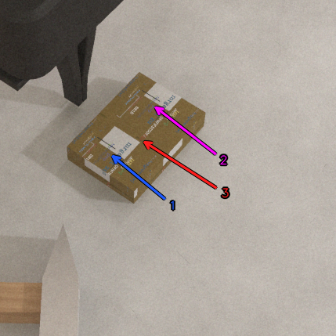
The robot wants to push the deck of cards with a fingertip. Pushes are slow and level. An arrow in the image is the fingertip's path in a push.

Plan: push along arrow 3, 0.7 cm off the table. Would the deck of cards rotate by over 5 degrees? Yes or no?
No

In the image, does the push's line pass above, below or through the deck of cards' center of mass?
Through it

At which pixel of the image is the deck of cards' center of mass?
(136, 136)

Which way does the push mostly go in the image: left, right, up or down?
left

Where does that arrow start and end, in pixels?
From (215, 187) to (144, 142)
